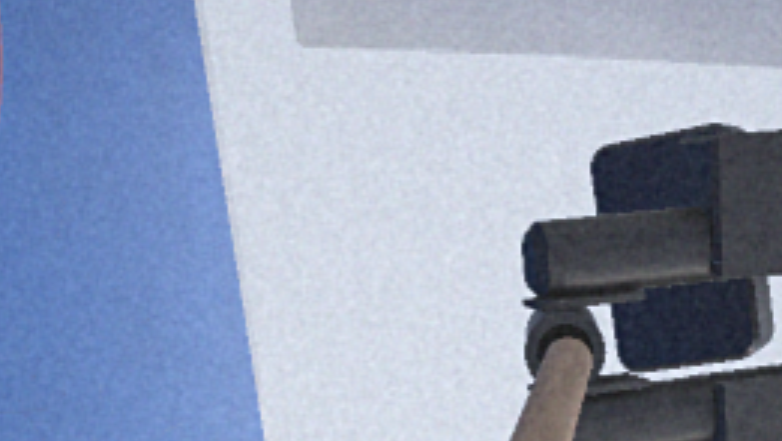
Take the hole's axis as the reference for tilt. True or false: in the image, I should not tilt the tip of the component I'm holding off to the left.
False
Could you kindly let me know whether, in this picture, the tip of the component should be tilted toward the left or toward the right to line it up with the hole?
The tip should be tilted toward the left.
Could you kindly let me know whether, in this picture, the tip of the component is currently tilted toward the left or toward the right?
The tip is tilted toward the right.
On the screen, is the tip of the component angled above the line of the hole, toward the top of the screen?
Yes
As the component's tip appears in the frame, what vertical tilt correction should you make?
Tip tilted down
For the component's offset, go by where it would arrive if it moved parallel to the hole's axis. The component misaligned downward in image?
No
